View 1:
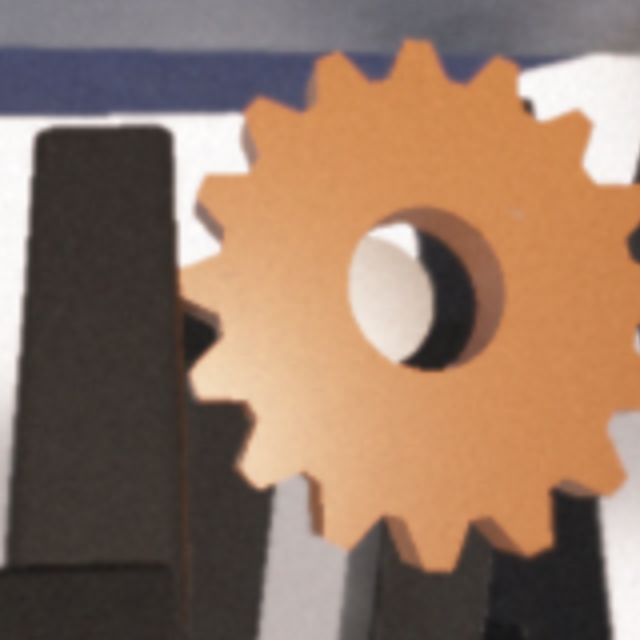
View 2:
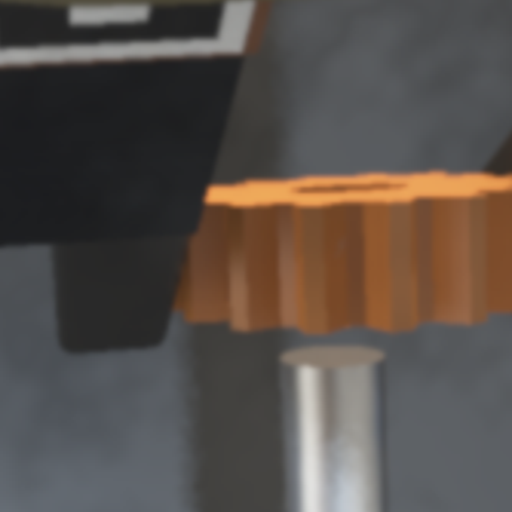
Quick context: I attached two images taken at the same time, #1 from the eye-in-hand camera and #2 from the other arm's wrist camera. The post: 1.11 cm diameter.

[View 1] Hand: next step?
Move the grasped part 2 mm left and 1 mm up in the image. Then push it straight on.
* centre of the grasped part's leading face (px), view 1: [405, 301]
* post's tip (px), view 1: [370, 299]
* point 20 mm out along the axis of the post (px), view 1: [403, 274]
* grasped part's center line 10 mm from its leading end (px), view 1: [424, 289]
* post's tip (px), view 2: [332, 356]
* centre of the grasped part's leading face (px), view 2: [351, 298]
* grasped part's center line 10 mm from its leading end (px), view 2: [348, 203]
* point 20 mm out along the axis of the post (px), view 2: [326, 169]
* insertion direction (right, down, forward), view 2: [0.06, 0.99, 0.16]
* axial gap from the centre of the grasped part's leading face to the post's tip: 6 mm
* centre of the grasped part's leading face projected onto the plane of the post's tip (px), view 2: [353, 356]
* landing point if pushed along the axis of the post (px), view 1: [394, 308]
